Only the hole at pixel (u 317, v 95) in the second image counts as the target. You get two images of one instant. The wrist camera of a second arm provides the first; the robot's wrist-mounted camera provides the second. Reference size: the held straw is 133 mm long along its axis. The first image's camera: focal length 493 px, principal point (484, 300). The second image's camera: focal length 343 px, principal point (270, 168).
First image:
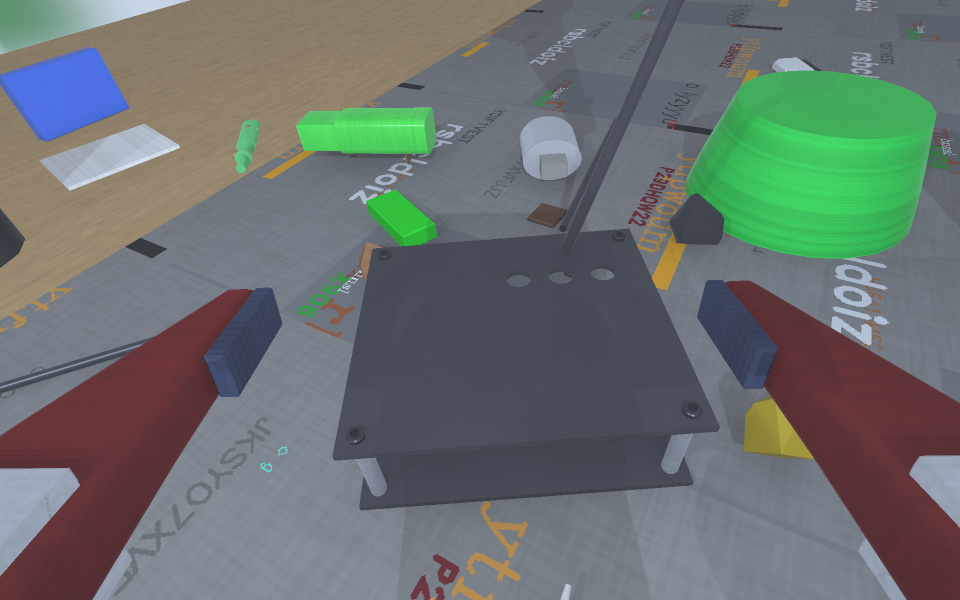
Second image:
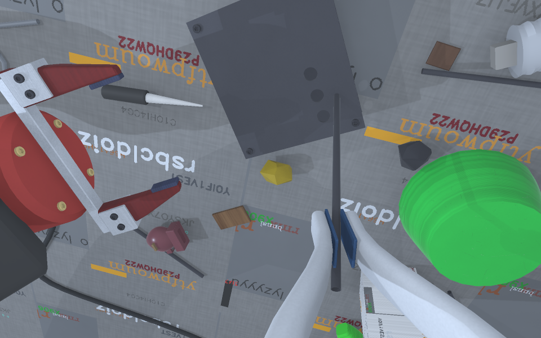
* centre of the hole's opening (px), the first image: (560, 275)
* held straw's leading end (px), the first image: (565, 251)
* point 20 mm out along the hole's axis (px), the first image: (563, 228)
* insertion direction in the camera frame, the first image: [0.06, 0.73, 0.68]
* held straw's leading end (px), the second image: (336, 95)
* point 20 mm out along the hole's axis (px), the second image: (316, 105)
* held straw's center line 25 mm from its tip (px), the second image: (336, 119)
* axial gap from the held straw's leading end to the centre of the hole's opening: 0.10 cm
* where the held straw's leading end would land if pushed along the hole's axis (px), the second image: (336, 95)
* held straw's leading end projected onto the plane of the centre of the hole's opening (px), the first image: (564, 253)
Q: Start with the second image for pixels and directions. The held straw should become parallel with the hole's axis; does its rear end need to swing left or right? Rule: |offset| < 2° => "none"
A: none
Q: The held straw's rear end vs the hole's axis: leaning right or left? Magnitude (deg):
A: 0°
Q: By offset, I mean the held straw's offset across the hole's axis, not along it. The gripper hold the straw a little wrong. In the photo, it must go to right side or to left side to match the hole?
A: Left side
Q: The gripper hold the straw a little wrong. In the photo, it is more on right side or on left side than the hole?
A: Right side
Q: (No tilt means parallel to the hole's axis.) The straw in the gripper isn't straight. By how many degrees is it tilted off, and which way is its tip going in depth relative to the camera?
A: 16°, tip toward the camera
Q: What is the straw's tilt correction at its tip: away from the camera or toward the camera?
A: The tip needs 16° away from the camera.
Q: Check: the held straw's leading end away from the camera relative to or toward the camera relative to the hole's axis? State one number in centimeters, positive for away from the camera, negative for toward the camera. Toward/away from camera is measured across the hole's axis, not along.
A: -0.03
